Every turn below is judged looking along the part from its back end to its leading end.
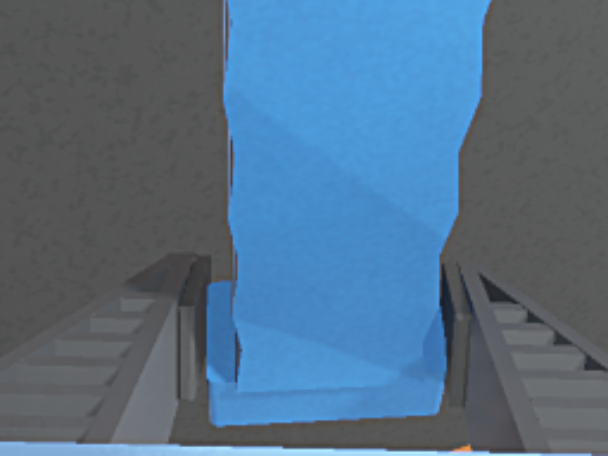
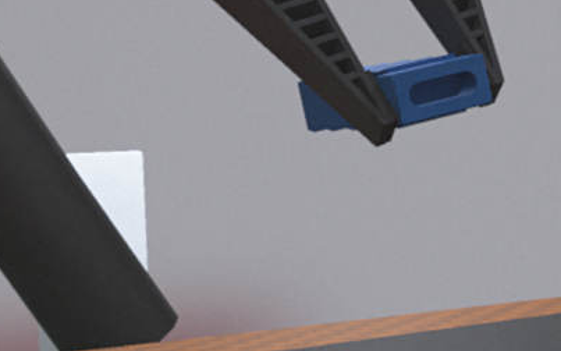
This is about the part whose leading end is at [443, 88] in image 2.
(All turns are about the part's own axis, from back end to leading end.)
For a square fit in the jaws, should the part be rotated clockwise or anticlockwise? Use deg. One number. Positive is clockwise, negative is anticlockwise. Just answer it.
5

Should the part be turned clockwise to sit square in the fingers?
yes
